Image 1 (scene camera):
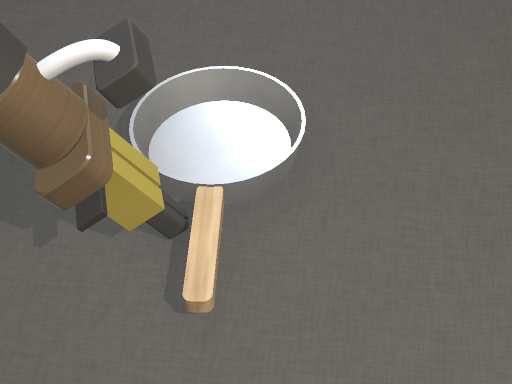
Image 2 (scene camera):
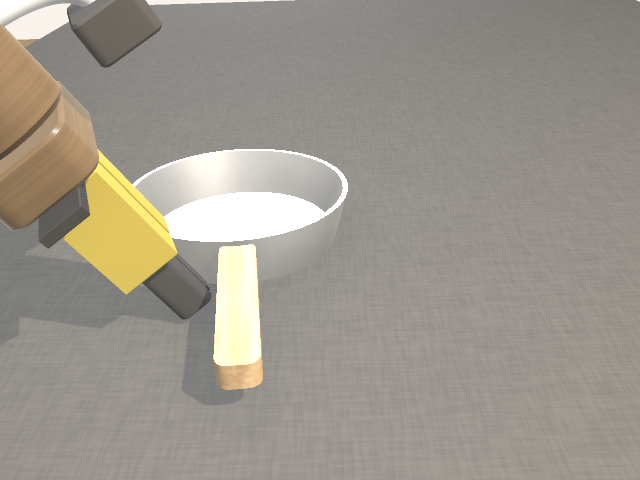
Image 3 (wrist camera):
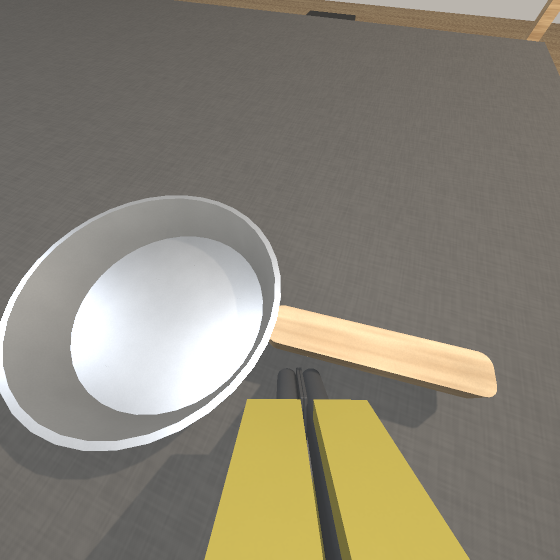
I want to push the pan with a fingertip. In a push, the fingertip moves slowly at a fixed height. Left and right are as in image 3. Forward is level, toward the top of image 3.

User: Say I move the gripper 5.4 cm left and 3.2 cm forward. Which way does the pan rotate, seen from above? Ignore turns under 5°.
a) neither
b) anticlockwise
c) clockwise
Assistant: a

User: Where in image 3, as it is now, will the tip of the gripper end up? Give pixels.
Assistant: [213, 332]

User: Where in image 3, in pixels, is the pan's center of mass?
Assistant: [177, 307]
